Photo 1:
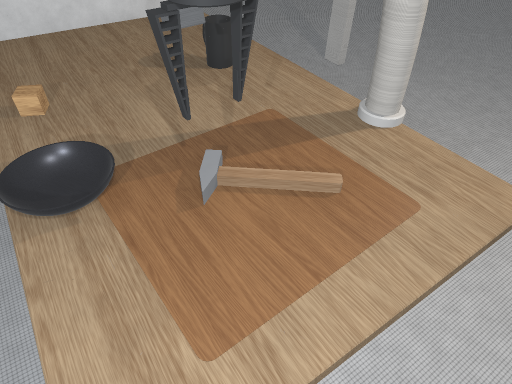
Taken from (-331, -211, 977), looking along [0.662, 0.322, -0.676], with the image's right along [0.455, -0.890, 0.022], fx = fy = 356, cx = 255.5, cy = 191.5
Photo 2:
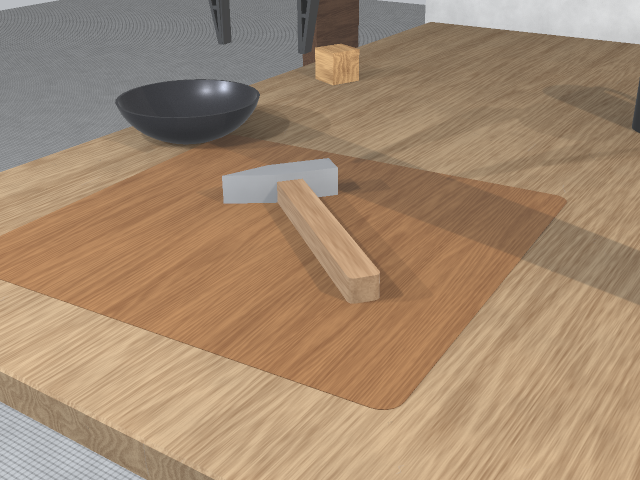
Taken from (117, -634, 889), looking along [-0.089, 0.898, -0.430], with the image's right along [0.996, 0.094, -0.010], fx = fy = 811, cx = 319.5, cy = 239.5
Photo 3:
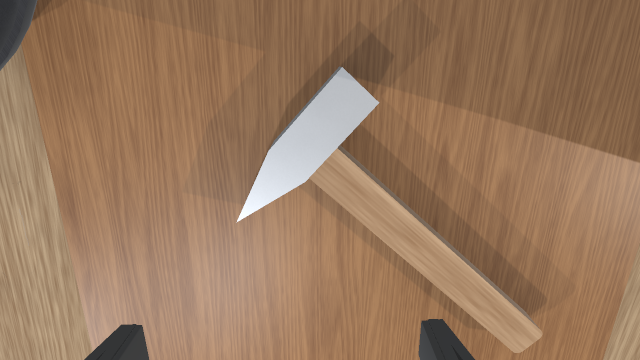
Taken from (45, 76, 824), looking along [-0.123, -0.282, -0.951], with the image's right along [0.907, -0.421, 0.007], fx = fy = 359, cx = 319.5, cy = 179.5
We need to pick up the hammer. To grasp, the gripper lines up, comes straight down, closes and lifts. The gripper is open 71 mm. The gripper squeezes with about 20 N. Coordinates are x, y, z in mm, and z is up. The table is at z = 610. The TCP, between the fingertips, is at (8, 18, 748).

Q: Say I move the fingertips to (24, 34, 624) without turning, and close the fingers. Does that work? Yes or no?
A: Yes

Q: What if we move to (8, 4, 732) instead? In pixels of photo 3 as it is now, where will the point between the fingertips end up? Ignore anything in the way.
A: (308, 336)

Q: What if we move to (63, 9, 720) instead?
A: (456, 237)
